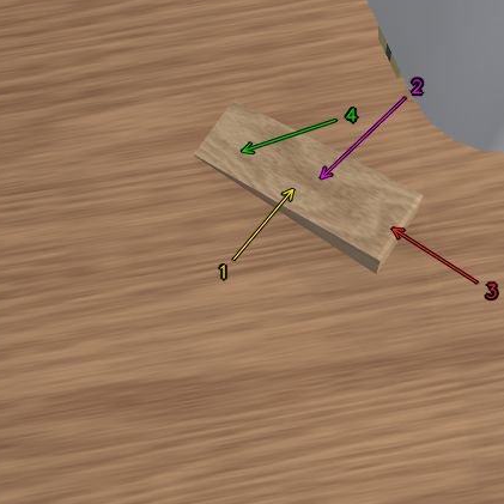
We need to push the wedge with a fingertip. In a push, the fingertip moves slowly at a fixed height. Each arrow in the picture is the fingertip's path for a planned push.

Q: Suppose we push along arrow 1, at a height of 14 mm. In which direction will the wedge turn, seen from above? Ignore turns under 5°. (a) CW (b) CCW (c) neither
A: a
